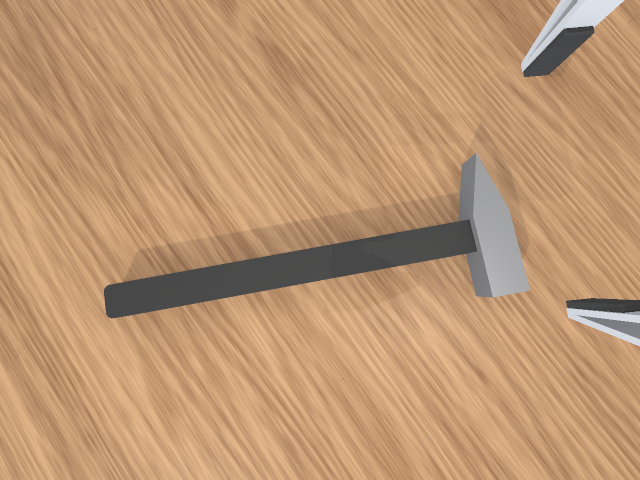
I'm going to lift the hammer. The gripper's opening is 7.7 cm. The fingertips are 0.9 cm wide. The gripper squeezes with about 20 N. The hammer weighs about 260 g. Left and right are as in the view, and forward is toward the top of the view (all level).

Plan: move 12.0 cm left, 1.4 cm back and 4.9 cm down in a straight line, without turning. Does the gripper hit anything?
No
